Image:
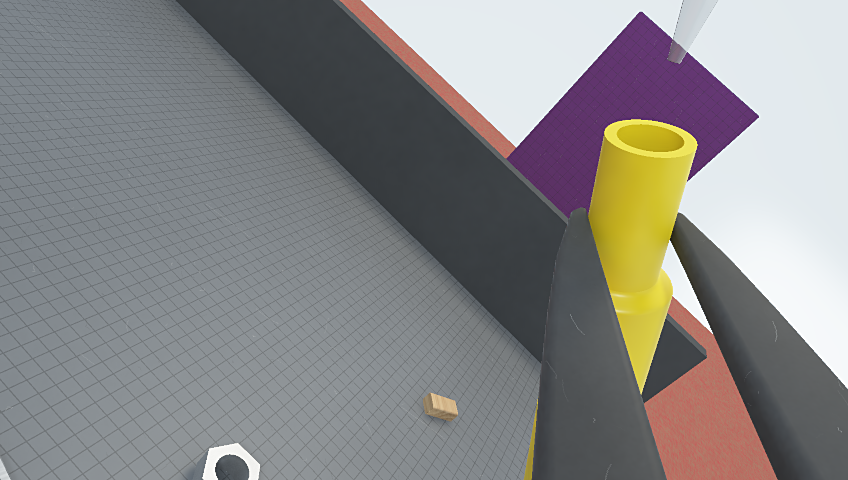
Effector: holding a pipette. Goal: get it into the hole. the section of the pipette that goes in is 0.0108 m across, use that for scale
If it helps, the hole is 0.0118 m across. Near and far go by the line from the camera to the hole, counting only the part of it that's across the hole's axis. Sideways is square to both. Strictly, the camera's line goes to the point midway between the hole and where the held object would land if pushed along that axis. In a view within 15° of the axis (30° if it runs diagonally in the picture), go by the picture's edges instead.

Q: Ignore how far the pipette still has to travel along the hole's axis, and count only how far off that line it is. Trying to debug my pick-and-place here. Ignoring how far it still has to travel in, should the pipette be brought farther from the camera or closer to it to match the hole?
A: Closer
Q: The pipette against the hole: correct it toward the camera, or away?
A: toward the camera
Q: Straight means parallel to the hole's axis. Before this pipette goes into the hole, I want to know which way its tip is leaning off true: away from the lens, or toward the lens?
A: Toward the lens
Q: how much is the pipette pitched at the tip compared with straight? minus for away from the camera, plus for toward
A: +13°
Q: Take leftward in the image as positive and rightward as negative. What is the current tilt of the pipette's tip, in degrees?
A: 10°
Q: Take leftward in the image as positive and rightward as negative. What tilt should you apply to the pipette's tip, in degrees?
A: -10°
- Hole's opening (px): x=650, y=137
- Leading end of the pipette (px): x=673, y=61
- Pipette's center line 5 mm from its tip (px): x=686, y=32
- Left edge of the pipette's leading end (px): x=667, y=59
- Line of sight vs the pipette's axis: 86 degrees
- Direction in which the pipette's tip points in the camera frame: [-0.25, 0.87, 0.43]
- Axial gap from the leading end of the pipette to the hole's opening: 13.2 mm
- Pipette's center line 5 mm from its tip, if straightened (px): x=680, y=32
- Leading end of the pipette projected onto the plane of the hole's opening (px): x=656, y=132
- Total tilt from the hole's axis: 16 degrees
